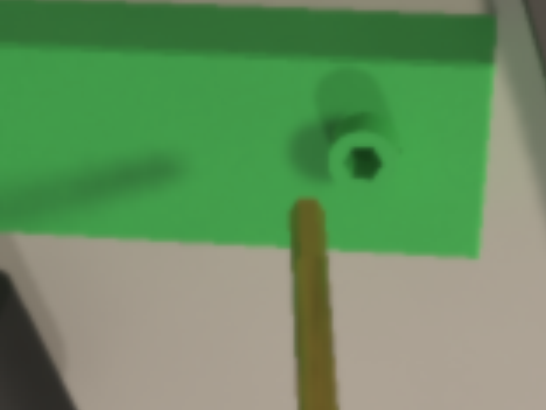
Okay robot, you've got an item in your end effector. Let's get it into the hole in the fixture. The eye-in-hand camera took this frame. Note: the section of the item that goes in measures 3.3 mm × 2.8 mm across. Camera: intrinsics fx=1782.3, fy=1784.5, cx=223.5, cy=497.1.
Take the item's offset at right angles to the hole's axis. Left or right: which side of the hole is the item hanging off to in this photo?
left
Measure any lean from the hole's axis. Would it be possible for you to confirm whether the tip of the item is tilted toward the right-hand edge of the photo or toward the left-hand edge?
It is tilted toward the left-hand edge.
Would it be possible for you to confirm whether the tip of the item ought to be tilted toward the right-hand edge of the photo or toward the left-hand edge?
It ought to be tilted toward the right-hand edge.
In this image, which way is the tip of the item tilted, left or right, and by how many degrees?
Left, 8 degrees
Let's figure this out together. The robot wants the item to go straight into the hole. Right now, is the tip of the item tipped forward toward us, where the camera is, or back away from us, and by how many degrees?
Forward toward us, 2 degrees.
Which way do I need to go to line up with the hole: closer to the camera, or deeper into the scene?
Closer to the camera.
